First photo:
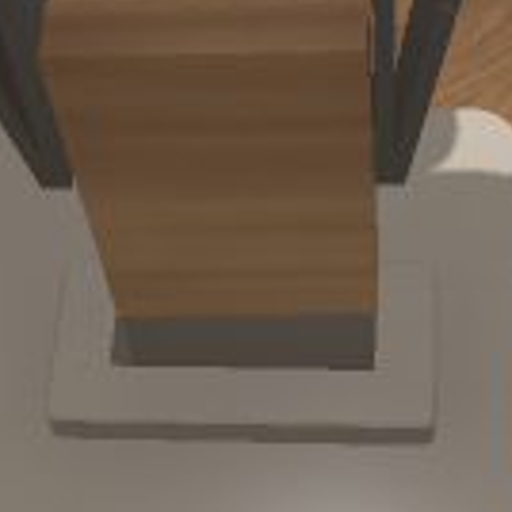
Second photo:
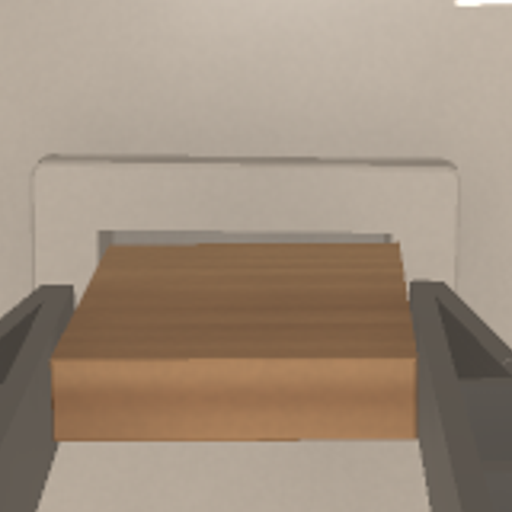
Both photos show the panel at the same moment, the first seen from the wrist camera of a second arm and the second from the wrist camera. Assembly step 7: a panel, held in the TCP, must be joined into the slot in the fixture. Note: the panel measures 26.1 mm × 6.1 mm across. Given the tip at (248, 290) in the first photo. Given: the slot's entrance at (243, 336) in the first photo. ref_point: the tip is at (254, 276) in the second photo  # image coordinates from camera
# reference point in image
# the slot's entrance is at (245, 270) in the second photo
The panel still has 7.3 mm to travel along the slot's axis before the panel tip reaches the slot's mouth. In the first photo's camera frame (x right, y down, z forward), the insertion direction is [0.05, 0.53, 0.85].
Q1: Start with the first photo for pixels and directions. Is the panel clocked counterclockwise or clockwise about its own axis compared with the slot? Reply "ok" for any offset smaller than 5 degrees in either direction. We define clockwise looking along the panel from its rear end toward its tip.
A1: ok

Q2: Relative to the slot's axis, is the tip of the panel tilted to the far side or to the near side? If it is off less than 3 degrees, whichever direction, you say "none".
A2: none

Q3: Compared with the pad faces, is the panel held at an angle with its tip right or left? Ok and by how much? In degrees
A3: 0.9 degrees right
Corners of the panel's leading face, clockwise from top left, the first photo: (123, 266), (378, 262), (378, 314), (118, 317)
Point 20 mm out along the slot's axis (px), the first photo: (227, 227)
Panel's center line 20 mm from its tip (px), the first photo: (228, 171)
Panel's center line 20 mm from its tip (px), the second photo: (245, 331)
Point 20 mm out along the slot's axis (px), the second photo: (239, 322)
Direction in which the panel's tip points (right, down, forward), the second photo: [0.02, -0.23, 0.97]
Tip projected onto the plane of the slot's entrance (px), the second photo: (256, 258)
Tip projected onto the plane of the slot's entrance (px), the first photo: (254, 327)
